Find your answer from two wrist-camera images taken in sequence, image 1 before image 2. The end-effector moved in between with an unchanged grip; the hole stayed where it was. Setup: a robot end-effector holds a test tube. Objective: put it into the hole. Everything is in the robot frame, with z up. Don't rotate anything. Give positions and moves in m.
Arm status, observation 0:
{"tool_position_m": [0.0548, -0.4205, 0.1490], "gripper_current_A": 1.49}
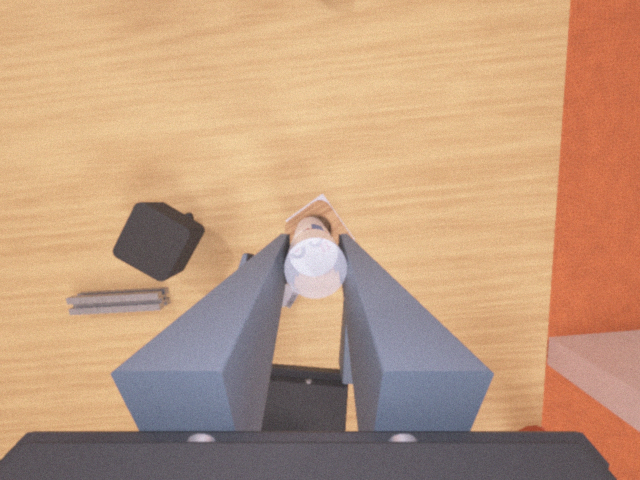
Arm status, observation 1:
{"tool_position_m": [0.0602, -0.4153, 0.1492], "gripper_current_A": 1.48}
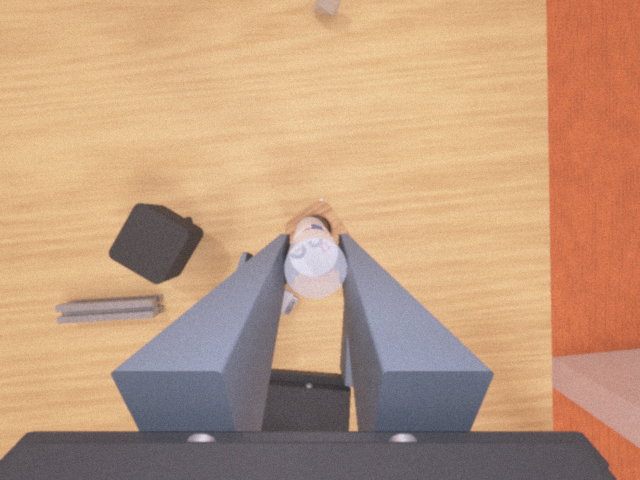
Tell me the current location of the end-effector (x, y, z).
[0.0602, -0.4153, 0.1492]
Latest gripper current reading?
1.48 A
